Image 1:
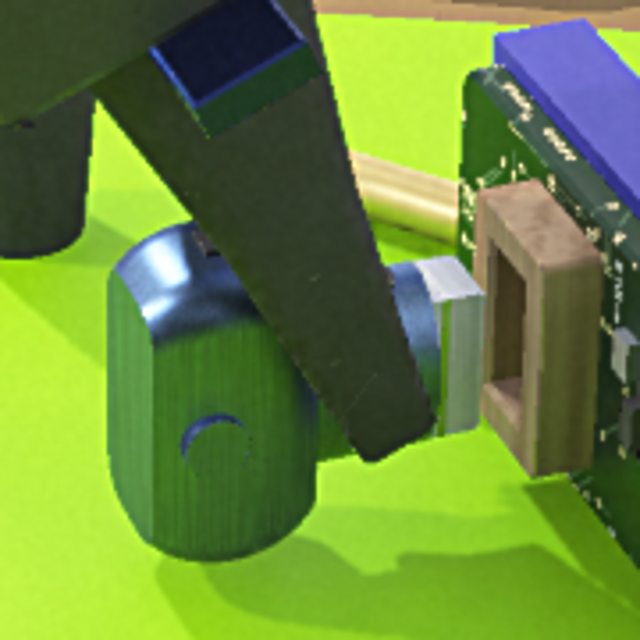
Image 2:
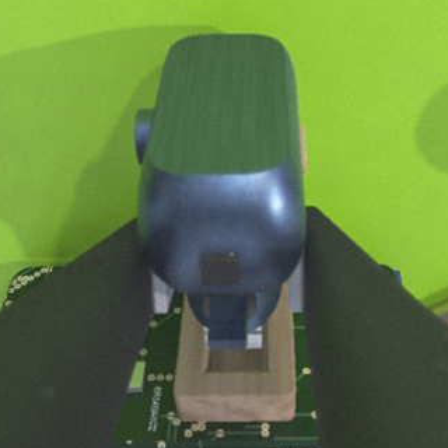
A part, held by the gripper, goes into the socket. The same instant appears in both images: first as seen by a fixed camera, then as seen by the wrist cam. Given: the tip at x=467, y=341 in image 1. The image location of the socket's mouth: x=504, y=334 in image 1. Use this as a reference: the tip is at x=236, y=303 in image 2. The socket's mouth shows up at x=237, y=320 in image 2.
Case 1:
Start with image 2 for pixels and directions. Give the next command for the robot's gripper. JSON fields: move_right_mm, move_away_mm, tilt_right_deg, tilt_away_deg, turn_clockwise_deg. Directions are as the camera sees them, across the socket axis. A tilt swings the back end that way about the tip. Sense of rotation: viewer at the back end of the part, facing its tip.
{"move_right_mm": 0.0, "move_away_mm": 0.0, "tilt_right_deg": 0, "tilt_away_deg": 0, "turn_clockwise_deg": 0}

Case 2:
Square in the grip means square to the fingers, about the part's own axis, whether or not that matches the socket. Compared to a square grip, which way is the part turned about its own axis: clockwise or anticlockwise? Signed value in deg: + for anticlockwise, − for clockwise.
0.0
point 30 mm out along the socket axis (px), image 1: x=318, y=370
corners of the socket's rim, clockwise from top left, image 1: x=491, y=244, x=523, y=284, x=517, y=425, x=485, y=383
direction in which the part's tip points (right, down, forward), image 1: [0.95, -0.15, 0.27]
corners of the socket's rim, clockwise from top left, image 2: x=213, y=278, x=263, y=277, x=263, y=368, x=206, y=369
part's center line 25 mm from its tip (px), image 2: x=230, y=221
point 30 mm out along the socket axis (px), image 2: x=231, y=224
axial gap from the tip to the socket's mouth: 6 mm
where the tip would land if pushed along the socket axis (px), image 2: x=237, y=320
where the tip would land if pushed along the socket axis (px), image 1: x=504, y=334

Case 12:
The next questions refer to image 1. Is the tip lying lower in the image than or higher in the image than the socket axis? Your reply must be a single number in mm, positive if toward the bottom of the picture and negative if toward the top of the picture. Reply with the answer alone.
0
